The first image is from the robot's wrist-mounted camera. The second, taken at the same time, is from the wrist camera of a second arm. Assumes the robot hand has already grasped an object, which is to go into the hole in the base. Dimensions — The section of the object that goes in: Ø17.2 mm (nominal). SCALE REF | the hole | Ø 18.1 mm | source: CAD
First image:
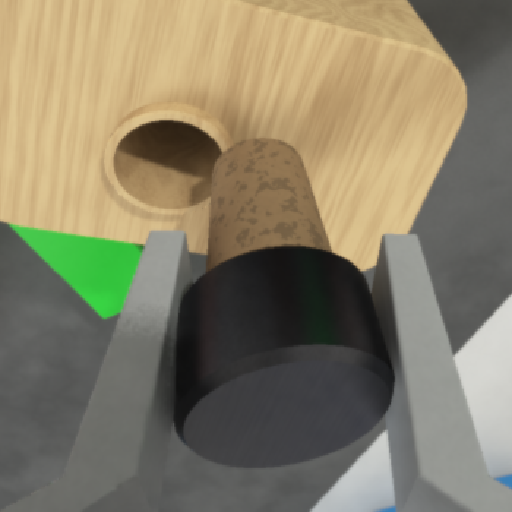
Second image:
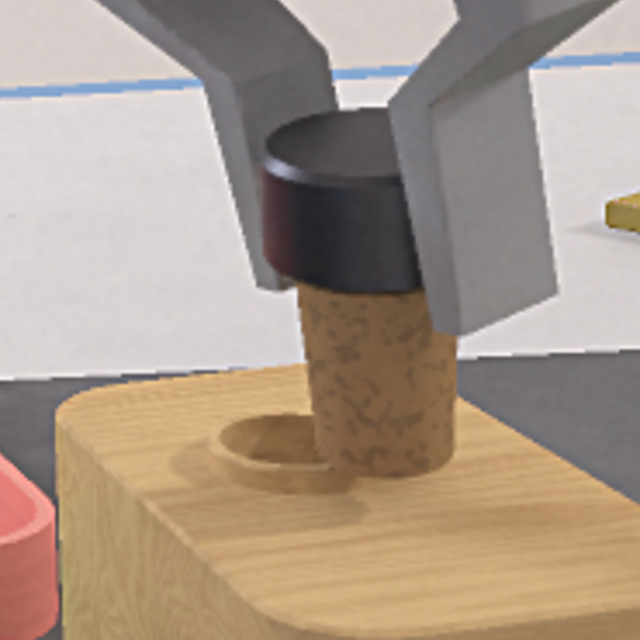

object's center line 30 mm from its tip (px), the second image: (372, 204)

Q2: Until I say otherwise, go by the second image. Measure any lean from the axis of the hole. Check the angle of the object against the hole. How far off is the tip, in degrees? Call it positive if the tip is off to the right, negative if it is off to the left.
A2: +2°

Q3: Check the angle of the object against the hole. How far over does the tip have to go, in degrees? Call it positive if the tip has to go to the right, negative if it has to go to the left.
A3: -2°
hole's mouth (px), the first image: (170, 166)
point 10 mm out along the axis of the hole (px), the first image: (160, 207)
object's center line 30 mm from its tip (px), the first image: (280, 350)
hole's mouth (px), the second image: (296, 439)

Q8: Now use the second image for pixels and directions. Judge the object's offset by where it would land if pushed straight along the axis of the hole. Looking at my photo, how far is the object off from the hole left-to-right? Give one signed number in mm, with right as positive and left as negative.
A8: +9.9 mm

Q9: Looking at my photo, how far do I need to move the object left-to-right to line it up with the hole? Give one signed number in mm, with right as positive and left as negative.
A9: -9.9 mm
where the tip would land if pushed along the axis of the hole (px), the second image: (385, 474)
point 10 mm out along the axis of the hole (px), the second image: (294, 359)
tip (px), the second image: (384, 448)

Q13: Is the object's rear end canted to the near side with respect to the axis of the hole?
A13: yes

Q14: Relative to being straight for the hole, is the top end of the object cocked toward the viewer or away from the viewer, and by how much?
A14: Toward the viewer, 7°
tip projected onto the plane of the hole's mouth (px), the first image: (258, 161)
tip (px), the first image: (258, 173)

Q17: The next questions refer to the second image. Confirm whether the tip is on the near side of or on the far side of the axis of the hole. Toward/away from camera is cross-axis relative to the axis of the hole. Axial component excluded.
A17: near side

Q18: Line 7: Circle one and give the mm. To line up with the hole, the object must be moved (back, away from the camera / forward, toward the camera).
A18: Back, away from the camera, 10.8 mm
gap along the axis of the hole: 3.1 mm

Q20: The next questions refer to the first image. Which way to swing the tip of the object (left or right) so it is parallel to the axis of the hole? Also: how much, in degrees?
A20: right, 5°

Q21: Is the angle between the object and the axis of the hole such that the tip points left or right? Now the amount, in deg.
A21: left, 5°
